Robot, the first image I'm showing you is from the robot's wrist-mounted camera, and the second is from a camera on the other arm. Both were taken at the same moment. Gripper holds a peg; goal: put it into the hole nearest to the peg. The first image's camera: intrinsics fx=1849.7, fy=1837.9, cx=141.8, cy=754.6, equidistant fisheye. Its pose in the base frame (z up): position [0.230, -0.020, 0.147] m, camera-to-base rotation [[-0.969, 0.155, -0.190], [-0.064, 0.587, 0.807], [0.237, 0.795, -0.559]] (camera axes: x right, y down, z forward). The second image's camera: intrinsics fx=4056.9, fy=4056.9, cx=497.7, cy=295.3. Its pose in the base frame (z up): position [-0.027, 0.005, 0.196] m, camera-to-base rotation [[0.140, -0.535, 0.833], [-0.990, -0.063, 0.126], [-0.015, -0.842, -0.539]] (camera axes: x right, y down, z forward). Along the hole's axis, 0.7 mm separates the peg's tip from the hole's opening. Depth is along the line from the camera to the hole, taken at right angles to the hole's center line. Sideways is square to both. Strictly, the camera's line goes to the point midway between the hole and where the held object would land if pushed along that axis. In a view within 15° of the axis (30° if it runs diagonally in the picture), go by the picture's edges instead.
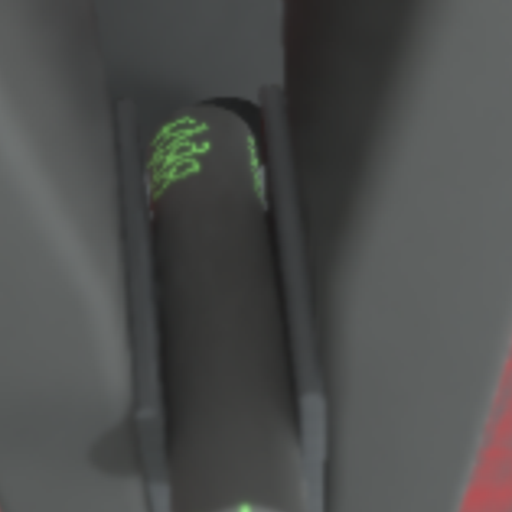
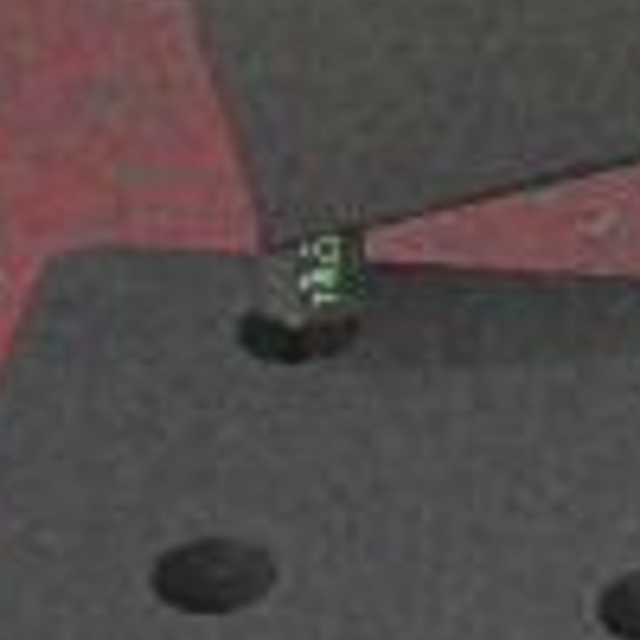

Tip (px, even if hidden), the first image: (200,145)
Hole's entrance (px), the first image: (216,144)
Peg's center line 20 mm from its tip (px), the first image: (219,325)
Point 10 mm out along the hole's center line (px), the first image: (258,233)
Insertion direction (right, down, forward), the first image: [-0.24, -0.79, 0.56]
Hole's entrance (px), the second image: (295,330)
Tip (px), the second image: (307,310)
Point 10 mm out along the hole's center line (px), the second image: (289,202)
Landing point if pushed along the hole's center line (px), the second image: (308,320)
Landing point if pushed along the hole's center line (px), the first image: (197,139)
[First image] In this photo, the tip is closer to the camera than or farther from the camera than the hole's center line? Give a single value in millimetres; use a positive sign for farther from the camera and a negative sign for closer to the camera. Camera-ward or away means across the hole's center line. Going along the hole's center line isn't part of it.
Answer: -1.1
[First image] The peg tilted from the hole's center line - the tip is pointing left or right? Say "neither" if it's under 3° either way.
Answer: Right
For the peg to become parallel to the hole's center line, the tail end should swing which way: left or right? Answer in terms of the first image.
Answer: Right
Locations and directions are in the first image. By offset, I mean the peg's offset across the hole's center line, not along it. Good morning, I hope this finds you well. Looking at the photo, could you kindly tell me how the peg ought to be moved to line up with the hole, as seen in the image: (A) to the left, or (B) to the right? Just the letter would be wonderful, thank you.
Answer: B
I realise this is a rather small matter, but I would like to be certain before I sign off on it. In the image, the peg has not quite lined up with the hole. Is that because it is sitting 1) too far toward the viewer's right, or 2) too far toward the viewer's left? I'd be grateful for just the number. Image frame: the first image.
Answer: 2
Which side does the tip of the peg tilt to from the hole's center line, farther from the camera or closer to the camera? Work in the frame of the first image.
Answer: Farther
